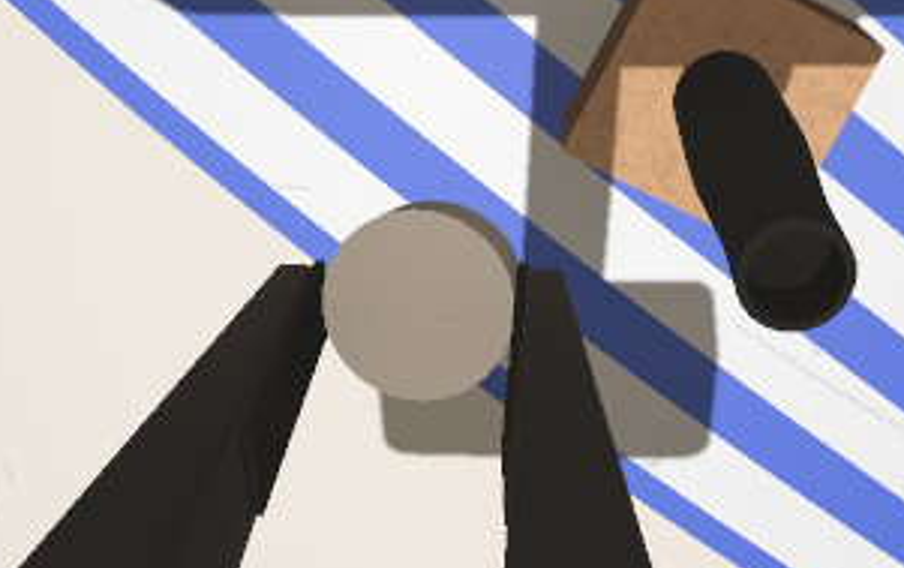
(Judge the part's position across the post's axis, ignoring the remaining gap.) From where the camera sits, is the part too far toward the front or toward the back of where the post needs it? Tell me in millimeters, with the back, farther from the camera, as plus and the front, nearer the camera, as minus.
-3.6 mm
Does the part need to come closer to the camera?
No.
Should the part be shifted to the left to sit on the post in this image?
No
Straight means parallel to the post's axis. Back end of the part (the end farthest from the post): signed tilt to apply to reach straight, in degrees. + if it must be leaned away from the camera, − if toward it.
14.3°
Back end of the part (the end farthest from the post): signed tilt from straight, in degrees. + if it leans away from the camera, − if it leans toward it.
-14.3°
